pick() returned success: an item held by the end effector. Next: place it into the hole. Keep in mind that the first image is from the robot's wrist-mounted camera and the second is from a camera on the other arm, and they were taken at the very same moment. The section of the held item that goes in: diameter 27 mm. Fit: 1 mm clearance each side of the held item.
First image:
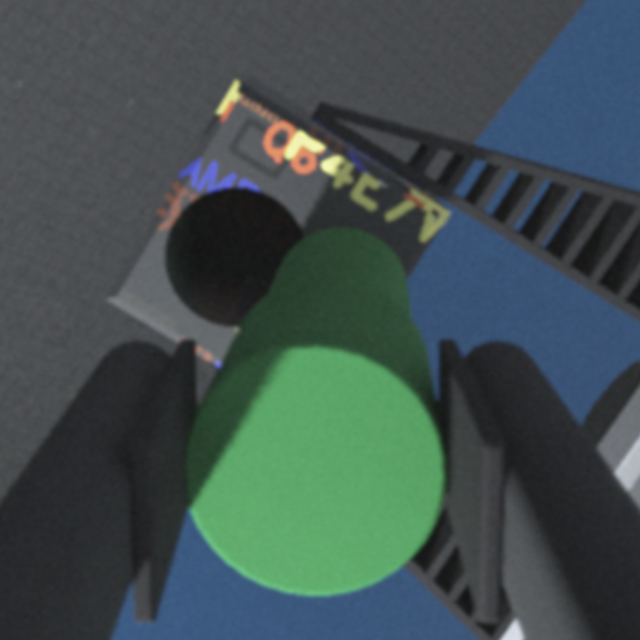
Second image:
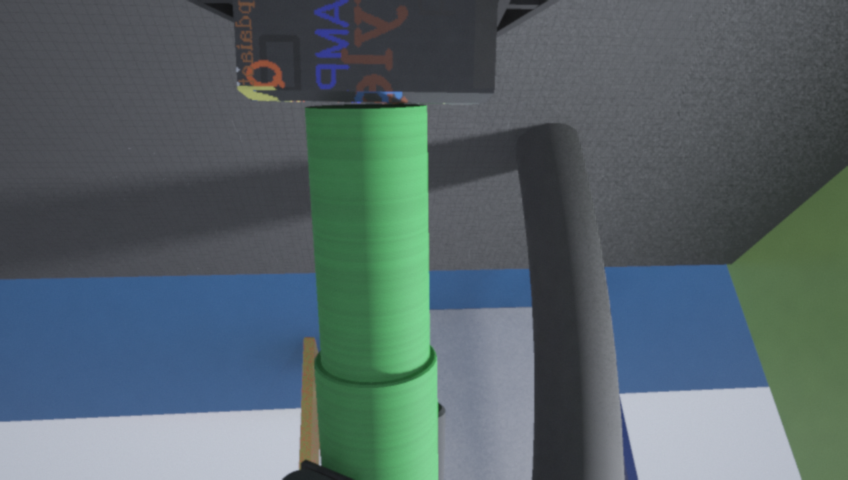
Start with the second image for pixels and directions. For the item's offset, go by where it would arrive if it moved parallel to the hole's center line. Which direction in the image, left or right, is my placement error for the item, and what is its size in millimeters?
Left, 6.7 mm

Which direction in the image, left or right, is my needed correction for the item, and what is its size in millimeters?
Right, 6.7 mm

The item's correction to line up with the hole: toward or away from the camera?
Away

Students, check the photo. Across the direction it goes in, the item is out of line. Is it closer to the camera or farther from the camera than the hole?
Closer

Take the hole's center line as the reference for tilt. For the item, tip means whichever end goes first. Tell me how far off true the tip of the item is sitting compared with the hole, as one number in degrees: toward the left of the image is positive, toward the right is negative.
2°

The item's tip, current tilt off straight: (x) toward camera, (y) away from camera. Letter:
x

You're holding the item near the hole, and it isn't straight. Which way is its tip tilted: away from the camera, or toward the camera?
toward
